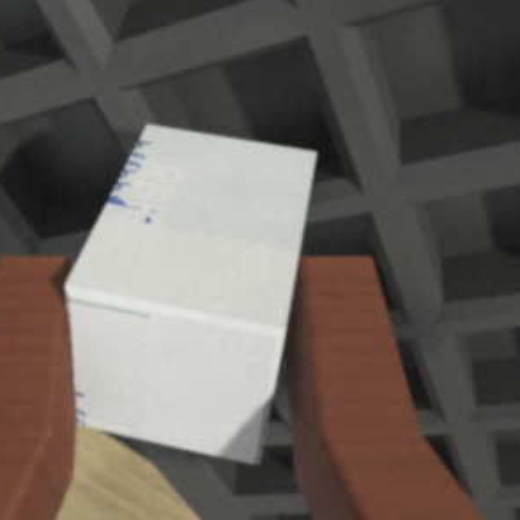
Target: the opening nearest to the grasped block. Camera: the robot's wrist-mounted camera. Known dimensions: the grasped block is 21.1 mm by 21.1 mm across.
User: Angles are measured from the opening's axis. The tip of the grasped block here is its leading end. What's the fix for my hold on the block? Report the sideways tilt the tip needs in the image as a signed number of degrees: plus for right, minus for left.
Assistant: -4°
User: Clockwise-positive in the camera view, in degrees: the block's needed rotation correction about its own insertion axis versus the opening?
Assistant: -26°
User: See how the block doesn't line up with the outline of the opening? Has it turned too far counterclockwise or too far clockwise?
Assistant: clockwise
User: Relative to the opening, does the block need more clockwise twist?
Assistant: No.
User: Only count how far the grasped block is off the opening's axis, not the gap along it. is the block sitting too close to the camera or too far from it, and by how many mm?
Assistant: too far from the camera, 3.8 mm
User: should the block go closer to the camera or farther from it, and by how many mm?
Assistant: closer to the camera, 3.8 mm
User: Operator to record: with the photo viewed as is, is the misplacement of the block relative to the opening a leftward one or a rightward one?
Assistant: Leftward
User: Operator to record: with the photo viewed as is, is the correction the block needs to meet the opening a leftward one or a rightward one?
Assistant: Rightward
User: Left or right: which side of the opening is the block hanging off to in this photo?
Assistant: left
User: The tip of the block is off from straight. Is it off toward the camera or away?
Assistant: away
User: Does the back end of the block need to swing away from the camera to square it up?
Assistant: Yes
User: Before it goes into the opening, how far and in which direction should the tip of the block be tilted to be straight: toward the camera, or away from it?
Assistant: 7° toward the camera
